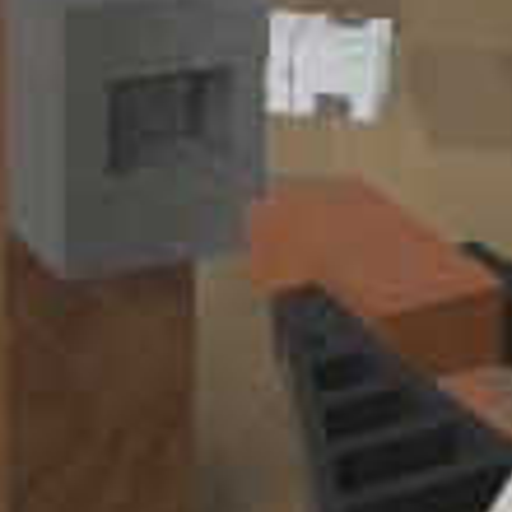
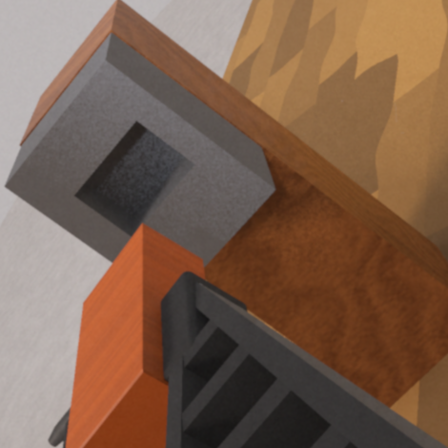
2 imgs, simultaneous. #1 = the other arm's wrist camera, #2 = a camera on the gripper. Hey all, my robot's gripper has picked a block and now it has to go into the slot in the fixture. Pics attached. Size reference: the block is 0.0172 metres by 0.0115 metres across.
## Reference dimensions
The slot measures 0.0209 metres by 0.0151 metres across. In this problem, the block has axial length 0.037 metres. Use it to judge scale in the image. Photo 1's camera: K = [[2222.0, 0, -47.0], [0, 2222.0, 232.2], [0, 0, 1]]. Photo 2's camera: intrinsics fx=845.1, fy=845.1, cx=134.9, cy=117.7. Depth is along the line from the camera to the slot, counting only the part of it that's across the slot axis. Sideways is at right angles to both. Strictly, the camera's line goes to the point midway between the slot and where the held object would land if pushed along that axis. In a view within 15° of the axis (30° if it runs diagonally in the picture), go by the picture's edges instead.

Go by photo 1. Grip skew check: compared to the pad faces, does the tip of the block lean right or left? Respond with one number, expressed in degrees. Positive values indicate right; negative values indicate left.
0
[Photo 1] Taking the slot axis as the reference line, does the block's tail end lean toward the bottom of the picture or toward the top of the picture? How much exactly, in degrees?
Down, 1°
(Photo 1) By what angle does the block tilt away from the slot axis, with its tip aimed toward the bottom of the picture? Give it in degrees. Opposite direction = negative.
-1
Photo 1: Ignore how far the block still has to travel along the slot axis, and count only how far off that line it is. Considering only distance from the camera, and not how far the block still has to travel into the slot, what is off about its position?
It is too far from the camera
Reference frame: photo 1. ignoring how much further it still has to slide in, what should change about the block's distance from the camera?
make it closer
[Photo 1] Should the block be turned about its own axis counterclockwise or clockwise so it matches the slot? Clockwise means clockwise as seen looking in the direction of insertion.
Clockwise
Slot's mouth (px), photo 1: (170, 120)
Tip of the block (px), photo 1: (299, 224)
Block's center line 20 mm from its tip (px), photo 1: (372, 282)
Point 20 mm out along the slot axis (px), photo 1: (229, 163)
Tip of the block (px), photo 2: (142, 280)
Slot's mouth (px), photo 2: (134, 180)
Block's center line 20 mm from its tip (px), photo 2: (142, 355)
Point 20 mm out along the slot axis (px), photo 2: (131, 223)
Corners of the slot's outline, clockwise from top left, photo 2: (136, 120), (195, 164), (131, 237), (73, 195)
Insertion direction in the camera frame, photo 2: [0.02, -0.32, 0.95]
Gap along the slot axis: 40 mm
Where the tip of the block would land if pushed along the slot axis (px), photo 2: (144, 183)
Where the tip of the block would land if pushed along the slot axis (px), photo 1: (175, 132)
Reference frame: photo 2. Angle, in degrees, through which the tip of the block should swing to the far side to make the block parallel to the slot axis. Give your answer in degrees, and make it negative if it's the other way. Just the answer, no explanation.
1
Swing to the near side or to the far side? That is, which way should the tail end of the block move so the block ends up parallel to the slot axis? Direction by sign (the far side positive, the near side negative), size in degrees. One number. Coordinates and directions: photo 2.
-1
